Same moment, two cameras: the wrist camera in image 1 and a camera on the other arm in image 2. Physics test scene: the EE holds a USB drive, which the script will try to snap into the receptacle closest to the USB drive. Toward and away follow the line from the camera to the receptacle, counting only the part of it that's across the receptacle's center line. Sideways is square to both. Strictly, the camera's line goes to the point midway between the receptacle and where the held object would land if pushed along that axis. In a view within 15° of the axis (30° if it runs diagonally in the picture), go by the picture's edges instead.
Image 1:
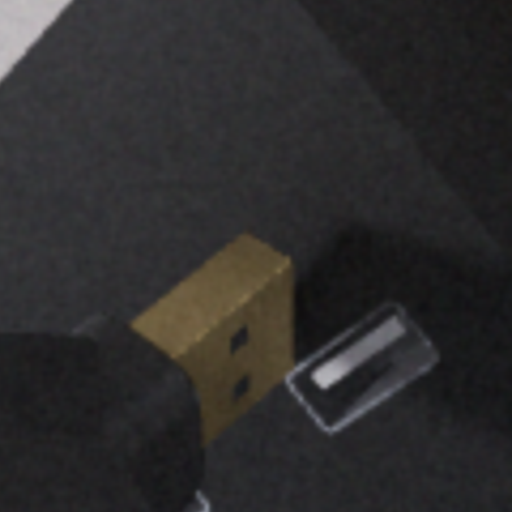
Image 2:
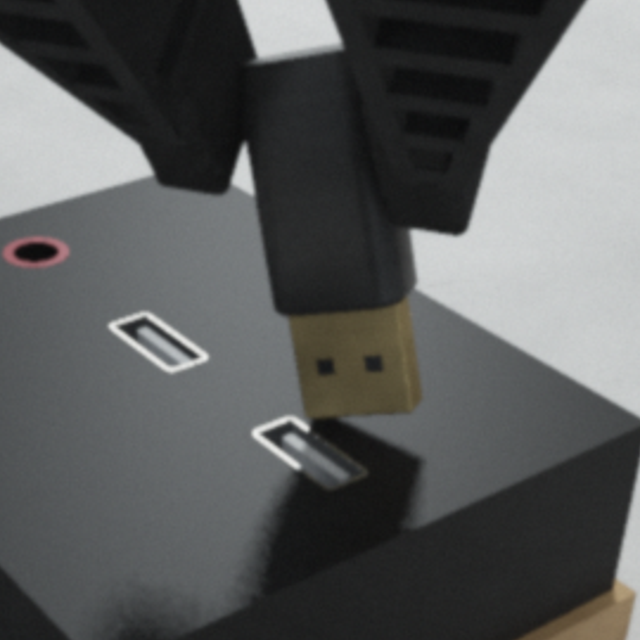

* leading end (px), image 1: [271, 301]
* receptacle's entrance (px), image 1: [360, 368]
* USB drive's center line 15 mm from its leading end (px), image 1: [121, 425]
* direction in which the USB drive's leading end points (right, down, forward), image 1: [0.75, -0.54, 0.38]
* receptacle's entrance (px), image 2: [309, 452]
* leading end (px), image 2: [363, 409]
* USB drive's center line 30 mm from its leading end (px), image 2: [319, 128]
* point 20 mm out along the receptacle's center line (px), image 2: [320, 282]
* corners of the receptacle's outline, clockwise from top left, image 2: [254, 433], [290, 419], [366, 473], [329, 488]
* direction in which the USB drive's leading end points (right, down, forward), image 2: [0.19, 0.94, 0.30]
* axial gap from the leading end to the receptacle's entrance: 2.1 mm
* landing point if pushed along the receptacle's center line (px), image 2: [362, 426]
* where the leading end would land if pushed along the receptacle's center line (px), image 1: [286, 288]

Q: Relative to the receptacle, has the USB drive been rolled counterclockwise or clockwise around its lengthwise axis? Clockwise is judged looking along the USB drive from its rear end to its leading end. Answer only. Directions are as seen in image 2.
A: counterclockwise

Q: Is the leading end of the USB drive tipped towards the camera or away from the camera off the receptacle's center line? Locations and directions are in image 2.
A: towards

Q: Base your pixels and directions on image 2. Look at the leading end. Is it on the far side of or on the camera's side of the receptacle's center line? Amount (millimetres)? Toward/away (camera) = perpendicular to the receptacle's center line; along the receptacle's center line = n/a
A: far side, 5.8 mm

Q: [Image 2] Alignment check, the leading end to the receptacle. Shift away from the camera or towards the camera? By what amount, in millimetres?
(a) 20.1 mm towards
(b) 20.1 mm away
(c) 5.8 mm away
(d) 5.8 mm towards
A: d
